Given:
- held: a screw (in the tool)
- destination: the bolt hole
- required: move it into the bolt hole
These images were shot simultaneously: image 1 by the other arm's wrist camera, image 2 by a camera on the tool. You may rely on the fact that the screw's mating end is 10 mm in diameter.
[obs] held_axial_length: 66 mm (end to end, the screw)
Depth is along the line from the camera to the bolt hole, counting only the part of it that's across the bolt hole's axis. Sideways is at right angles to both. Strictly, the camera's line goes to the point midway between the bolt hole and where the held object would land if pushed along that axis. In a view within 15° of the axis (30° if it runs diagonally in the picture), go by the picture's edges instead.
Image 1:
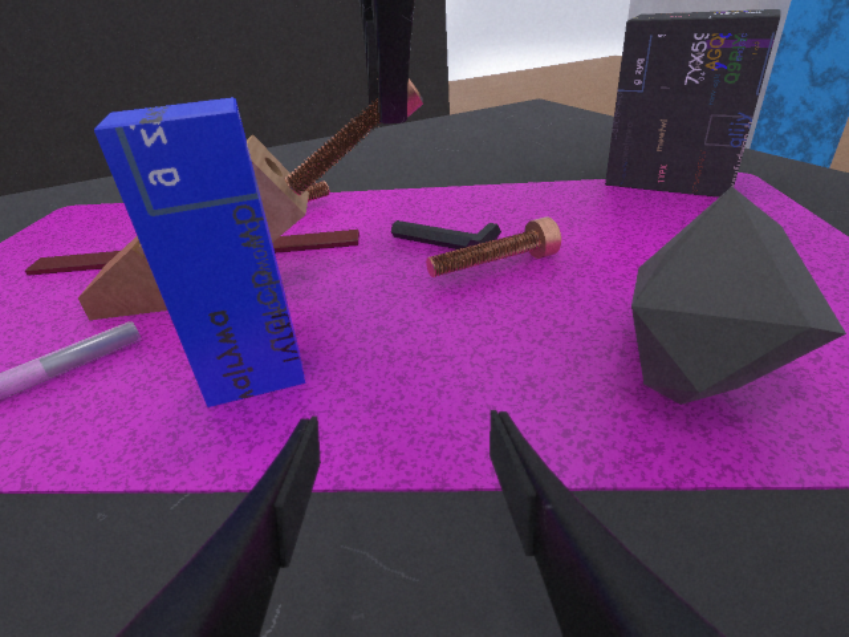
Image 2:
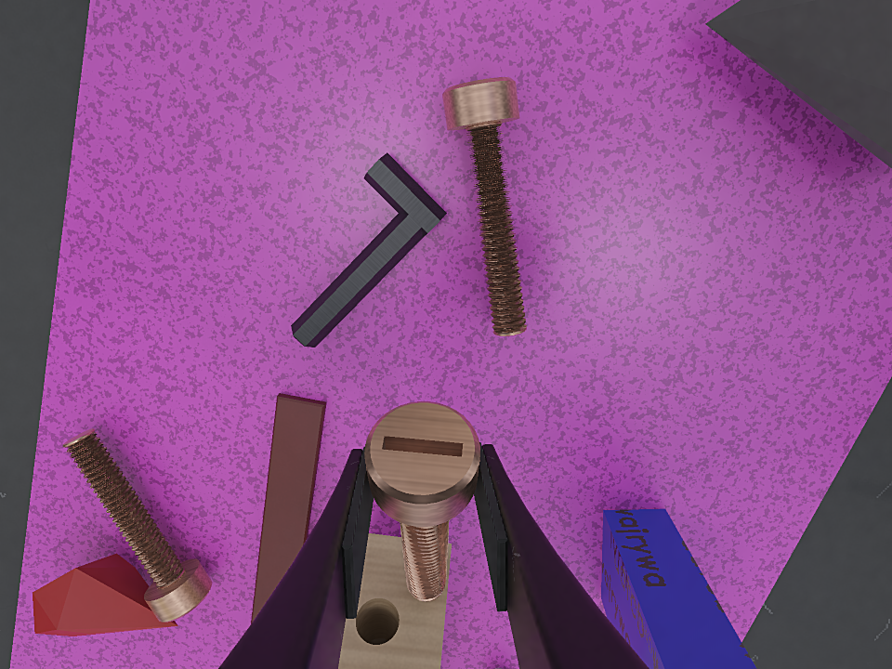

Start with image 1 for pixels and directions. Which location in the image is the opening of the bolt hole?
(273, 166)
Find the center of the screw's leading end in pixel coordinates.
(292, 187)
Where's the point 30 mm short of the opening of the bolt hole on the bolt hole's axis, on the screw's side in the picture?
(323, 122)
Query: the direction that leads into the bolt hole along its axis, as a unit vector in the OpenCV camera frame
[-0.79, 0.57, 0.24]
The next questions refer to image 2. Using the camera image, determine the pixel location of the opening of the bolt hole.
(377, 621)
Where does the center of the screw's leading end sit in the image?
(426, 581)
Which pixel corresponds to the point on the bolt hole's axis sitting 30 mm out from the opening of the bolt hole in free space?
(375, 580)
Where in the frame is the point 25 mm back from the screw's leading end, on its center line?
(425, 542)
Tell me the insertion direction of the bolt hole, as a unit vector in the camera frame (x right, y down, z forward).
[-0.08, 0.64, 0.76]
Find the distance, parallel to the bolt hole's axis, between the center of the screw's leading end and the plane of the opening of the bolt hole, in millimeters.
2.8 mm
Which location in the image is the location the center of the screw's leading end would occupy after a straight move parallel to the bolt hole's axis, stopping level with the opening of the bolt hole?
(425, 585)
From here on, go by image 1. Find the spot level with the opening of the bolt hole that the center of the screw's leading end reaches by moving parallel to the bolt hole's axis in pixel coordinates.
(287, 191)
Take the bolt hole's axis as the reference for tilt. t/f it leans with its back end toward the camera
false
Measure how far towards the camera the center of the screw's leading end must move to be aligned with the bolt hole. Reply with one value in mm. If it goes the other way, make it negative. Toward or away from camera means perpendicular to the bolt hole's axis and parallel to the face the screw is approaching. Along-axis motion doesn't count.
-8.8
